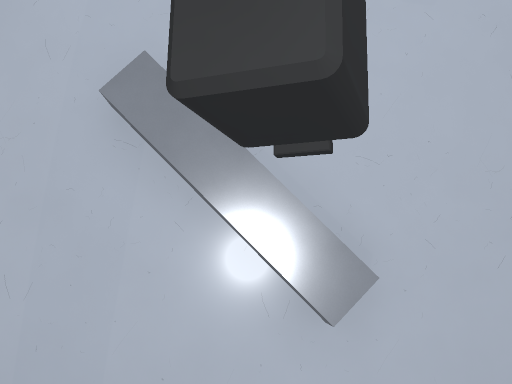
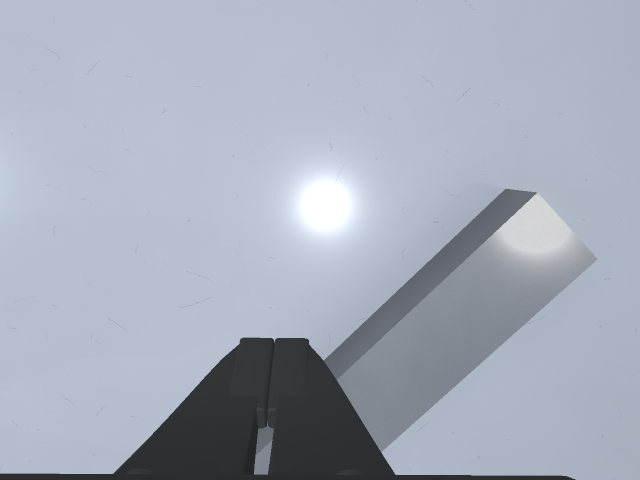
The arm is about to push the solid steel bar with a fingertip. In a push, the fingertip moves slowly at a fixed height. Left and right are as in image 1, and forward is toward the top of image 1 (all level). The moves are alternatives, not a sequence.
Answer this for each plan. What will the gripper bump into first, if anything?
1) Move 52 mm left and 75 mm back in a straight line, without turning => Nothing
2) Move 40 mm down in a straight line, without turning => Nothing
